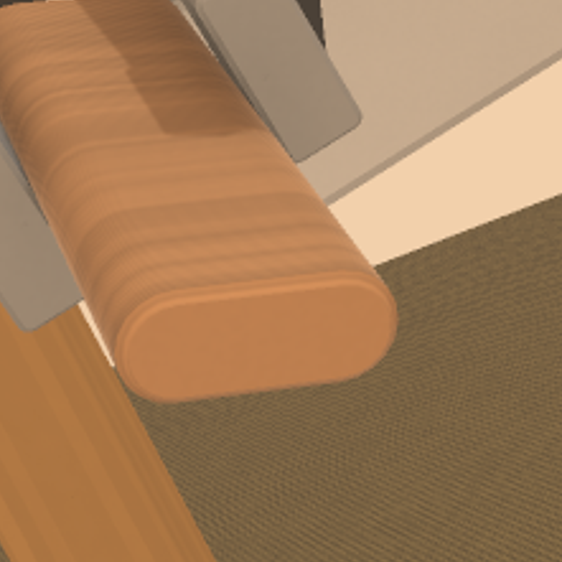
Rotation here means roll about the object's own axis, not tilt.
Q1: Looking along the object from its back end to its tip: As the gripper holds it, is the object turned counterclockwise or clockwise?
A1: counterclockwise
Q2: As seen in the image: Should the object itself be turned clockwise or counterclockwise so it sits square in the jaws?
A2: counterclockwise
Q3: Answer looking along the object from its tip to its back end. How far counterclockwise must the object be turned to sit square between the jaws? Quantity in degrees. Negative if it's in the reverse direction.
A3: +29
